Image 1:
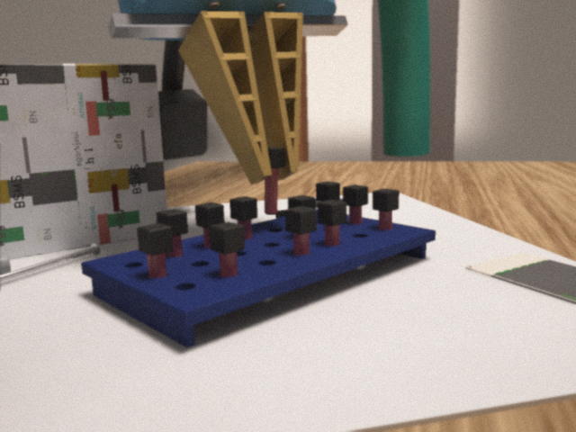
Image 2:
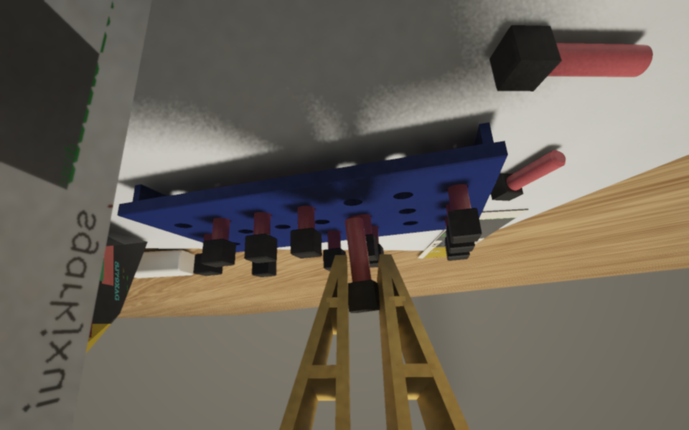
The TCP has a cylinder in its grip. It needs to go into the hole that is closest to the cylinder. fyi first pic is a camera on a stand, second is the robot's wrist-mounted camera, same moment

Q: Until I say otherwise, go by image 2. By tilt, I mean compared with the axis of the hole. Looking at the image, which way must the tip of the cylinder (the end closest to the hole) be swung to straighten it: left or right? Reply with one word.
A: right

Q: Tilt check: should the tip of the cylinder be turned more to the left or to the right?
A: right

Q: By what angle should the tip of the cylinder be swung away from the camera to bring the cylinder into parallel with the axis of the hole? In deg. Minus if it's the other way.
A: 0

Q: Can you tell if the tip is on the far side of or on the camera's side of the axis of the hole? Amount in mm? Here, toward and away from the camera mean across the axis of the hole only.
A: camera's side, 3.9 mm
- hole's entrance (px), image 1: (275, 230)
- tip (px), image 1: (270, 214)
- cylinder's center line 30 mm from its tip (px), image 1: (272, 150)
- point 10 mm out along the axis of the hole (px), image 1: (274, 209)
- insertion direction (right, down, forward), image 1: [0.03, 0.98, 0.21]
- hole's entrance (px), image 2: (352, 202)
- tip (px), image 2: (353, 217)
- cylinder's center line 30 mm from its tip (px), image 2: (365, 306)
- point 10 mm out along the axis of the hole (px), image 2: (354, 228)
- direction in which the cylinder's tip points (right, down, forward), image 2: [-0.12, -0.94, 0.32]
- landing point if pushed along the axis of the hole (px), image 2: (352, 198)
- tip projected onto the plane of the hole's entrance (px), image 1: (271, 228)
